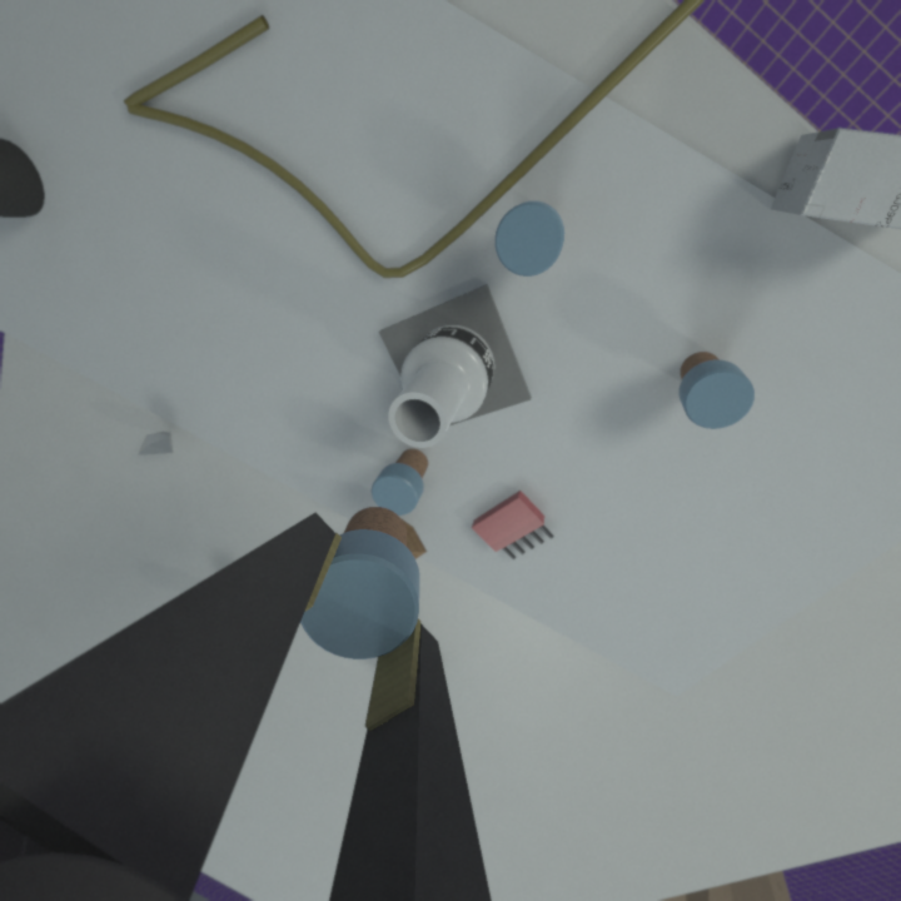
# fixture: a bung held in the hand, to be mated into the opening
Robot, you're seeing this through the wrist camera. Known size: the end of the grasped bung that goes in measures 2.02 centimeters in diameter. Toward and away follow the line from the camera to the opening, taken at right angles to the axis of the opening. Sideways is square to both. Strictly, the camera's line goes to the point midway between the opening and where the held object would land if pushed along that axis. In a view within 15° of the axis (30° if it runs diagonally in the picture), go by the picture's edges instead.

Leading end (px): (376, 534)
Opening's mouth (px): (417, 420)
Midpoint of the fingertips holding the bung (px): (362, 589)
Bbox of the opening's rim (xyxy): [394, 398, 440, 441]
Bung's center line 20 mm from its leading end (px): (368, 566)
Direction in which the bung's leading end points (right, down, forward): [-0.04, -0.28, 0.96]
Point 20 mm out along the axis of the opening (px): (403, 441)
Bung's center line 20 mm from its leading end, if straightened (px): (350, 579)
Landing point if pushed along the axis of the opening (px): (435, 431)
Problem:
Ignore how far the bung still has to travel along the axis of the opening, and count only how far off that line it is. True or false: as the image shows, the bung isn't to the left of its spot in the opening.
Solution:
True
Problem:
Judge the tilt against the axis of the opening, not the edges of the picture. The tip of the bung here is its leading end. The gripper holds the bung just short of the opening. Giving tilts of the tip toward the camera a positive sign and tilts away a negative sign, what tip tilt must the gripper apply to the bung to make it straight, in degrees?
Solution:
+20°
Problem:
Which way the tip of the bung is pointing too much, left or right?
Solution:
It points too much to the left.
